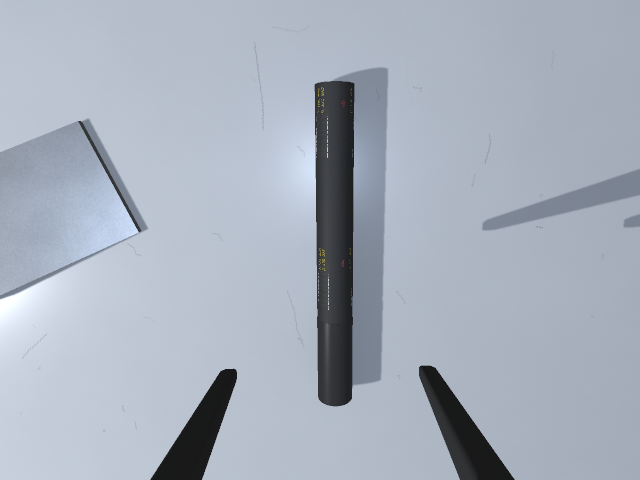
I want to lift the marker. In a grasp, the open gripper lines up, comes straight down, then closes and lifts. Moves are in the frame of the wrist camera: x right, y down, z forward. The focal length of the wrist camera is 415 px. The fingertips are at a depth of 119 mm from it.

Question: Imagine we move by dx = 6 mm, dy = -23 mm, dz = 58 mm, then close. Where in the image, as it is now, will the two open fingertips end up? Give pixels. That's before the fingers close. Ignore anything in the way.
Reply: (278, 275) and (400, 273)

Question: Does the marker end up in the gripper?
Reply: No

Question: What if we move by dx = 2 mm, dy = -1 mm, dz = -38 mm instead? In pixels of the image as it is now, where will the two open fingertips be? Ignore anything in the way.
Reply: (206, 431) and (474, 427)

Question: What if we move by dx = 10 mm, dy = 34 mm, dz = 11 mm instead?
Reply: (275, 471) and (442, 469)
